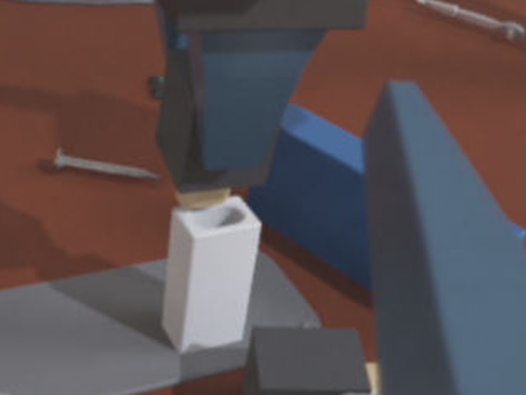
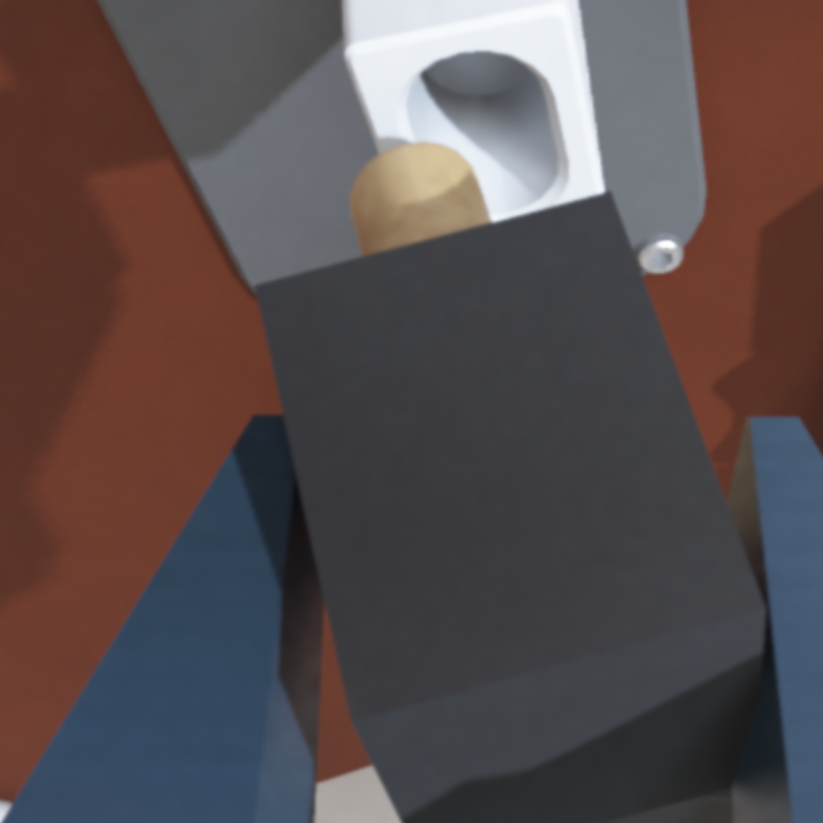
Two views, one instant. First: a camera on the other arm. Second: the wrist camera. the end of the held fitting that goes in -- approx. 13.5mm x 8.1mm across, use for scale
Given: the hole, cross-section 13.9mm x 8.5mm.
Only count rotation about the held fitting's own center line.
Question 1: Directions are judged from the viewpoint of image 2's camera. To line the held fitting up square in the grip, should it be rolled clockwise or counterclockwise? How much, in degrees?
6.2 degrees clockwise

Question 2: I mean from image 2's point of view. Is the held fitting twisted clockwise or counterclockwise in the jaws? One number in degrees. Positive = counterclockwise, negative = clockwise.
6.2
